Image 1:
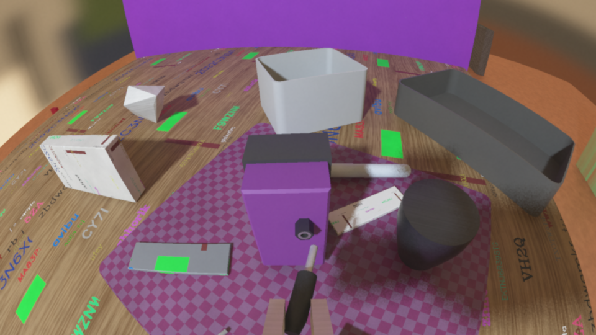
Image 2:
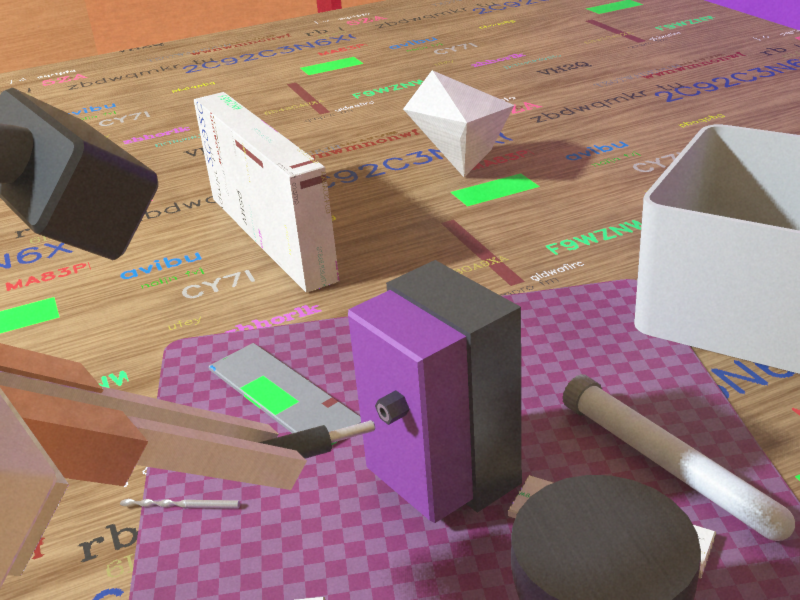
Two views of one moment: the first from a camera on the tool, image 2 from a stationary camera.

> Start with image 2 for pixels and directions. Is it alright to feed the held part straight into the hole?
Not yet. Tilt the held part's tail end 13° down in the image and 6° toward the camera, pivoting on its leading end. Move the held part 2 mm up in the image and 5 mm away from the camera. Then push it straight in.
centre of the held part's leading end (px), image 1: x=314, y=246
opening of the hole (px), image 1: x=304, y=235
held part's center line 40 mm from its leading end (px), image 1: x=296, y=317
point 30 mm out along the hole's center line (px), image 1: x=305, y=287
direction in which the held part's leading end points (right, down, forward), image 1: [0.23, -0.58, 0.78]
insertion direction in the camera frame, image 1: [0.00, -0.66, 0.75]
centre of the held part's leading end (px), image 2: x=373, y=425
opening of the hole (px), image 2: x=383, y=412
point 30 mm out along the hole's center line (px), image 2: x=315, y=449
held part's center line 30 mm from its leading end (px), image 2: x=294, y=447
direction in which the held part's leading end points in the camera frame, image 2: [0.91, -0.20, 0.37]
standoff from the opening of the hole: 8 mm
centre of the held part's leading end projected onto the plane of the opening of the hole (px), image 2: x=391, y=415
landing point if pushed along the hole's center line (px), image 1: x=313, y=233
